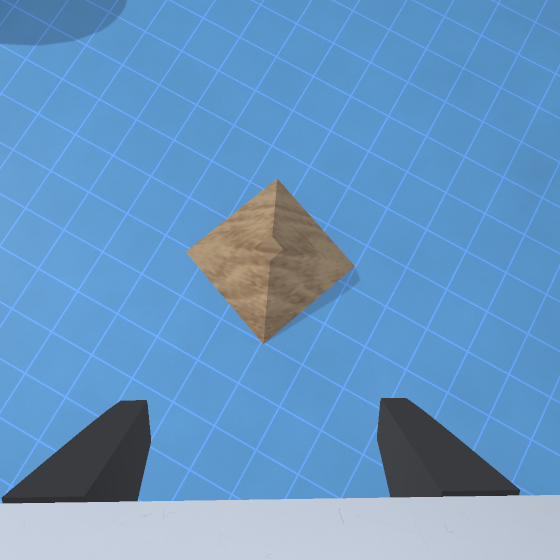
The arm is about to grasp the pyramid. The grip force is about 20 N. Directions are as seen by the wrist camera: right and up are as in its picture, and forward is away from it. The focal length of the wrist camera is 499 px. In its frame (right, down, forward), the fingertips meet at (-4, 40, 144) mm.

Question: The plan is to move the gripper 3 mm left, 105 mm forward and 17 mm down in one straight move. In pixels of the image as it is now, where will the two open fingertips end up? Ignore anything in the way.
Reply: (197, 395) and (330, 394)

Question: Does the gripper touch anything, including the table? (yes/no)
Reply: yes

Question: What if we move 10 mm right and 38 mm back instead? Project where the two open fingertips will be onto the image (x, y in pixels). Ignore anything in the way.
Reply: (147, 471) and (458, 467)

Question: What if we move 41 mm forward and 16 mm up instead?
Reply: (178, 345) and (356, 344)

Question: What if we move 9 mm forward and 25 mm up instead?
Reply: (157, 330) and (372, 329)

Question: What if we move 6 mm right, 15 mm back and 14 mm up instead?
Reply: (156, 381) and (412, 379)

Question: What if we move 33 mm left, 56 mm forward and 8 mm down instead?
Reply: (103, 400) and (269, 399)
